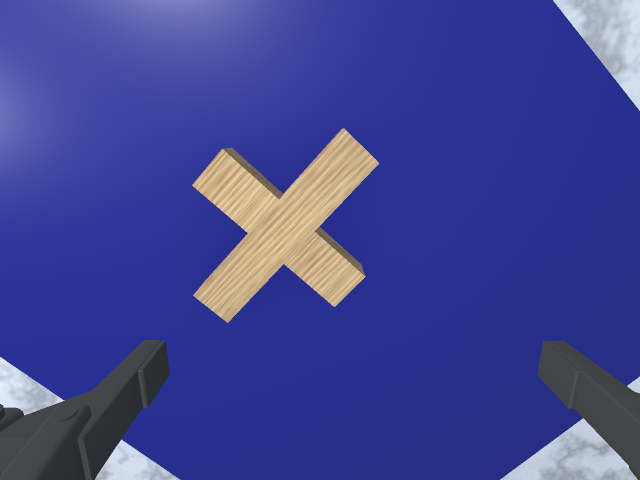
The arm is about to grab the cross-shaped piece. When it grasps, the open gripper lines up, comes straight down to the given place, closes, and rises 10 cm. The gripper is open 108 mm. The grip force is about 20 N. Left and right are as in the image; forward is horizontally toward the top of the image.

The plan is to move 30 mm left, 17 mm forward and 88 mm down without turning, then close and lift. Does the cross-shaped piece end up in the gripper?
No
